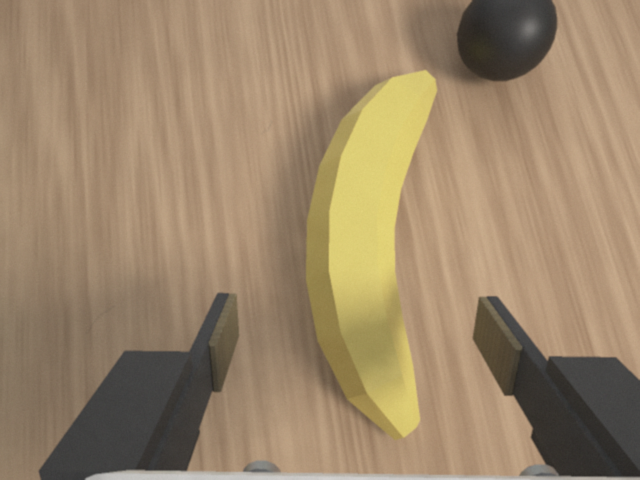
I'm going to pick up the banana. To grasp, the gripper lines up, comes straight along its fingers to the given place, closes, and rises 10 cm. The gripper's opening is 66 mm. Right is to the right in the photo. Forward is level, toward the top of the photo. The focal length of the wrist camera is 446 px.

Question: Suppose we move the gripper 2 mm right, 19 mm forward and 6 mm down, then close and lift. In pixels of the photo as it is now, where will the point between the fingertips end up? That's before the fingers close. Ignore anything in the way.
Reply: (361, 255)

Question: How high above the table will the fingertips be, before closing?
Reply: 30 mm

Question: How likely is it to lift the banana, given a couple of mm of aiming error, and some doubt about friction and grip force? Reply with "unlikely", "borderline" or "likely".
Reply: unlikely

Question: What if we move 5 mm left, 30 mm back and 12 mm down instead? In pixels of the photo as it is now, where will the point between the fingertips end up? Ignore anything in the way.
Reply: (339, 425)

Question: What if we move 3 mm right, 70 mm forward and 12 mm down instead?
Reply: (358, 113)

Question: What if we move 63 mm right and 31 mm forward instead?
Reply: (568, 210)

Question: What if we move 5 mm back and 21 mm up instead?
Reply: (364, 329)
